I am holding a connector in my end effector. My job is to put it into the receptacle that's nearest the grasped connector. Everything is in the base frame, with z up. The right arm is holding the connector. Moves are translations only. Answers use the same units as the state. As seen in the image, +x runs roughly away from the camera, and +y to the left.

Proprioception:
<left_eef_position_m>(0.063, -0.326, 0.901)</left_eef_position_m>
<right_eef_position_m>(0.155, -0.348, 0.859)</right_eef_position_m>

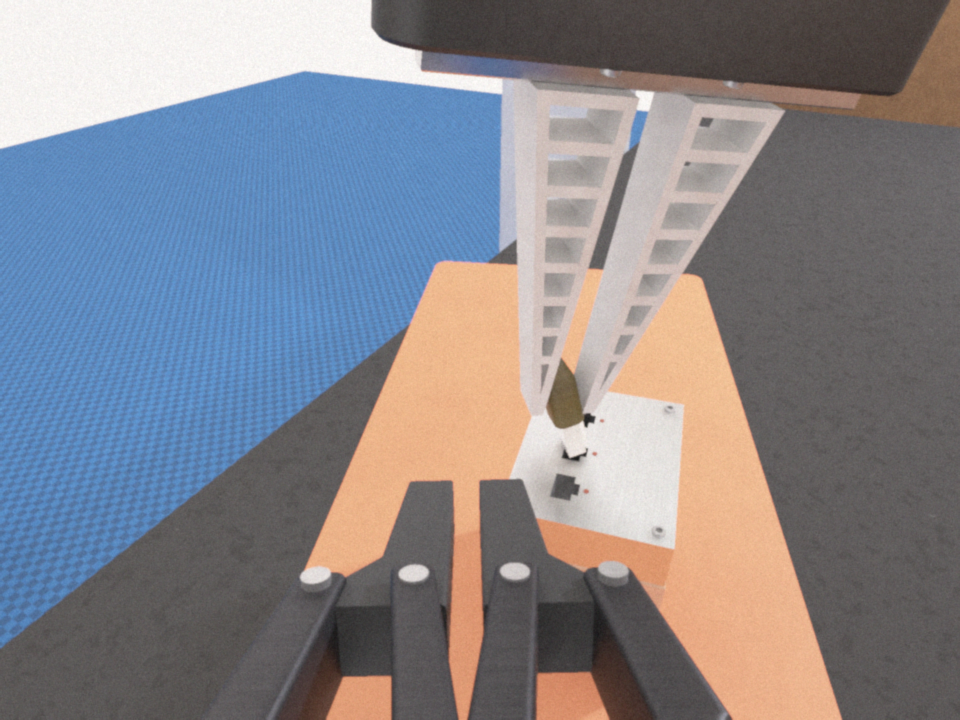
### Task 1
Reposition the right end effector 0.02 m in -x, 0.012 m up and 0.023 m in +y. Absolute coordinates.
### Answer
(0.135, -0.325, 0.871)
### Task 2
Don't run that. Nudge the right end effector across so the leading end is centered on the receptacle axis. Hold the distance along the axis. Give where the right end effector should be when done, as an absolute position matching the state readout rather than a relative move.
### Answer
(0.155, -0.348, 0.859)
